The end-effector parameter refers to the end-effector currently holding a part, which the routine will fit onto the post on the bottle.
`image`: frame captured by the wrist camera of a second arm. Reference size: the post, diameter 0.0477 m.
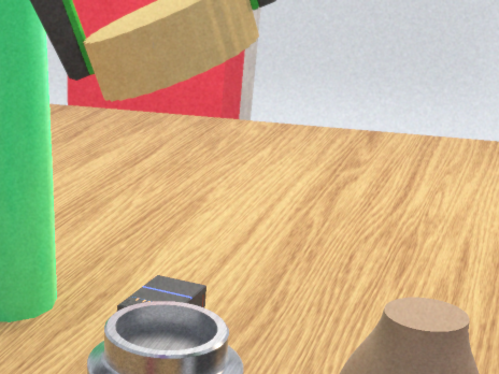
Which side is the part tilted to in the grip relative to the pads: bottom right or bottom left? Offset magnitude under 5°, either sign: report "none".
none
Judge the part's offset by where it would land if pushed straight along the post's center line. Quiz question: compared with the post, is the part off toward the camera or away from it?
Away from it
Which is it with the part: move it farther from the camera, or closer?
Move it closer to the camera, 5.2 mm.
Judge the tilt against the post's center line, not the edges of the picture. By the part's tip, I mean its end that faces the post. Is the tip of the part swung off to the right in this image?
Yes.
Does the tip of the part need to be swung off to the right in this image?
No.
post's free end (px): (166, 326)
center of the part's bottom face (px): (179, 66)
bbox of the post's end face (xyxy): [106, 301, 226, 354]
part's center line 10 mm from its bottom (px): (169, 36)
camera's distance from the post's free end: 31.9 cm
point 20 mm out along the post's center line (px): (168, 278)
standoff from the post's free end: 93.7 mm
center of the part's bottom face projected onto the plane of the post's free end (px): (167, 320)
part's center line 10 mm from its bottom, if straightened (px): (180, 33)
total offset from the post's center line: 5.2 mm
